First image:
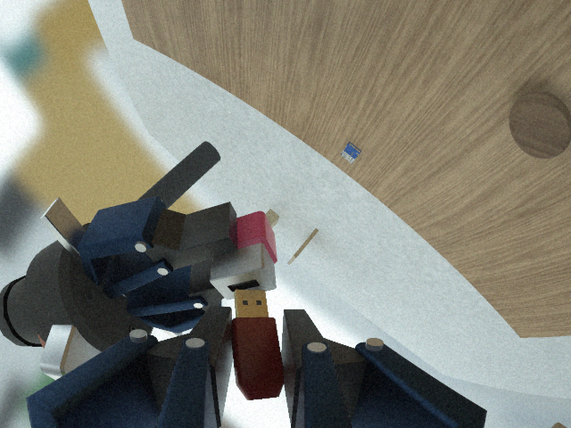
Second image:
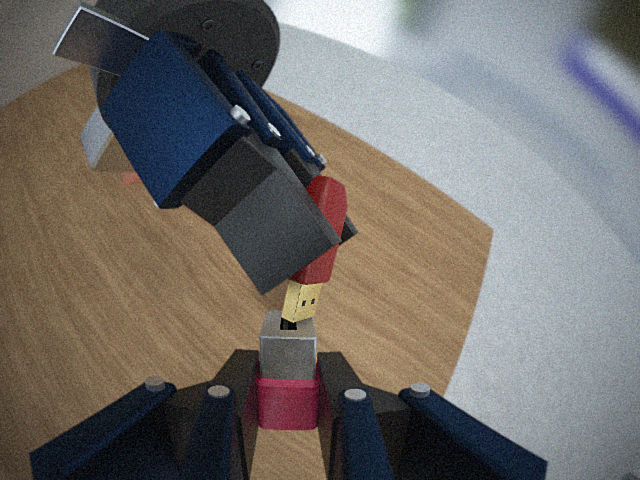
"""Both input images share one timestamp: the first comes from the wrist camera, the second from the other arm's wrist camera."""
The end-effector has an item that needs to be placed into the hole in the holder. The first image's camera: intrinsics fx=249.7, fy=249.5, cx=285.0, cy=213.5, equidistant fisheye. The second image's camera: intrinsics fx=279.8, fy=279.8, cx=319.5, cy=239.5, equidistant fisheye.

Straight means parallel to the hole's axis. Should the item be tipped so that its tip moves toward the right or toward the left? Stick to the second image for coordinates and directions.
Its tip should move toward the right.

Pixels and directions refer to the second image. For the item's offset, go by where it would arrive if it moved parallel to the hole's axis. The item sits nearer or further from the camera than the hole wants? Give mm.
Further, 1.3 mm.

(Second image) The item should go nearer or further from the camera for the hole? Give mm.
Nearer, 1.3 mm.

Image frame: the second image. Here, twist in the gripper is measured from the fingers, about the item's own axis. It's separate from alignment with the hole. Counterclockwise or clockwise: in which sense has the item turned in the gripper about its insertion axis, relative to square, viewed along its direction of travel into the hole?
Clockwise

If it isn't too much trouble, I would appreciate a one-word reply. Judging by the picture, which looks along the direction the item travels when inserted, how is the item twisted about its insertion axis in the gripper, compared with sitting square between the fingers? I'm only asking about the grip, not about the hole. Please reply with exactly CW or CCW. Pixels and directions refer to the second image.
CW

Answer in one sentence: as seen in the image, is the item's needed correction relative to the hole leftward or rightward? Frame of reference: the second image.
Its needed correction is leftward.

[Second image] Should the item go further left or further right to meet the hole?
left

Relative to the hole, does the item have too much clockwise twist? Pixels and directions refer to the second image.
Yes.
